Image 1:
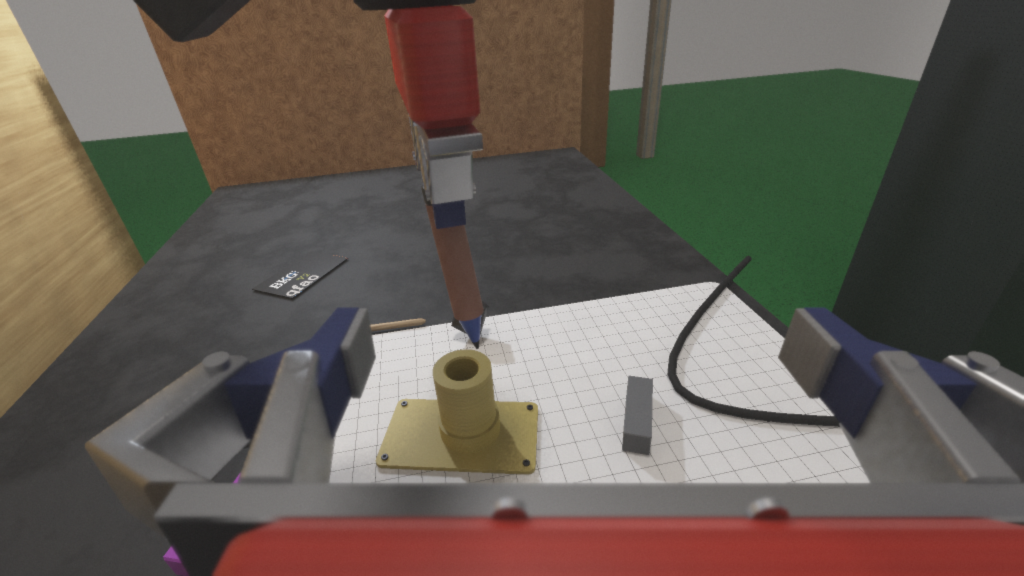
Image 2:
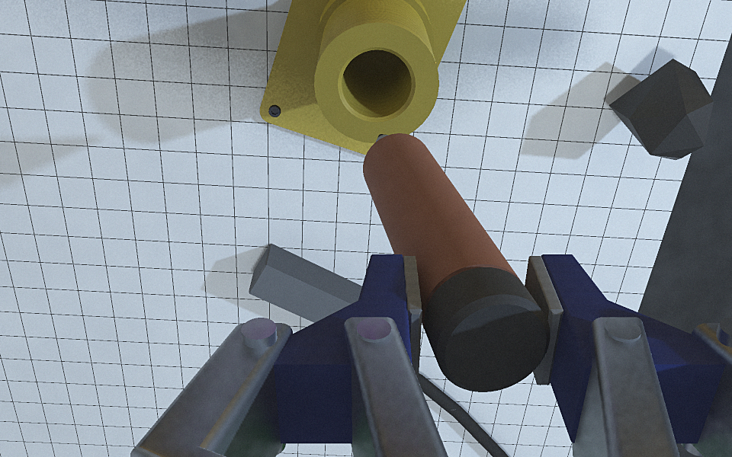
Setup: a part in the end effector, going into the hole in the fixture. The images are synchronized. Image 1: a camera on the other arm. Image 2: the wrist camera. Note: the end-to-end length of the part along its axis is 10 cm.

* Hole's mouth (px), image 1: (461, 368)
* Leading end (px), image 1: (477, 348)
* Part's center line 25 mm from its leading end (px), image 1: (468, 311)
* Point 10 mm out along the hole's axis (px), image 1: (460, 355)
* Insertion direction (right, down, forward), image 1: [0.05, 0.84, 0.53]
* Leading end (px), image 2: (381, 136)
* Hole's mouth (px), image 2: (376, 85)
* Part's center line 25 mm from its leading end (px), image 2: (398, 168)
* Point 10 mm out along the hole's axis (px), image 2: (377, 98)
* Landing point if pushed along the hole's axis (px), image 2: (380, 121)
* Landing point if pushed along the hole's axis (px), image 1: (479, 363)
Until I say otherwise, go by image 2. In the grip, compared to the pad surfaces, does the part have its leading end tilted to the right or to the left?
Left
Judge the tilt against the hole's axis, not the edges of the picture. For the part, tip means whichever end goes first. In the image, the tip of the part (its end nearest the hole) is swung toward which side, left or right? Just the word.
left
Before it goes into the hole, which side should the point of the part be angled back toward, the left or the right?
It should be angled back toward the right.
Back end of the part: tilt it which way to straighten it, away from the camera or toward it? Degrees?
Away from the camera, 5°
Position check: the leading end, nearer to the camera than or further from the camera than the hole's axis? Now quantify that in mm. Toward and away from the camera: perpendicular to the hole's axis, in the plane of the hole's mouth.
11 mm further
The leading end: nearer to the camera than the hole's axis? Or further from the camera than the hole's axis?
Further
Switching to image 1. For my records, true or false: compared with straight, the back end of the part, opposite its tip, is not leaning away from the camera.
False
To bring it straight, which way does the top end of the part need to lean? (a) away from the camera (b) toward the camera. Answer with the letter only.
b
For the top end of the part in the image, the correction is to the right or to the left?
right
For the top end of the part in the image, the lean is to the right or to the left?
left
